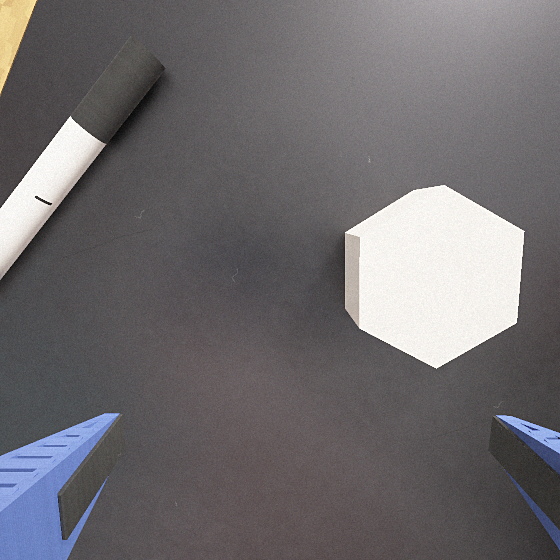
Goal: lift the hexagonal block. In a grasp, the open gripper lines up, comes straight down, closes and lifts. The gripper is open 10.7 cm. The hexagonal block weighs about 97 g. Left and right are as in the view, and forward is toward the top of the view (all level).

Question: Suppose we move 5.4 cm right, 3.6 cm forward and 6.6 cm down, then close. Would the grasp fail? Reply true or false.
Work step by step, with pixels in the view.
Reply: Open fingertips: (297, 273) and (533, 276)
Their height above the table: 0.8 cm
Way in: clear.
The fingers overlap it by 2.4 cm from their tips.
Width at the pads: 6.2 cm
Once gripped, the pads press on it head-on.
Weight: about 97 g
Center of mass: (424, 274), 0.2 cm horizontally from the middle of where it's gripped
The pads can hold that.
Answer: false
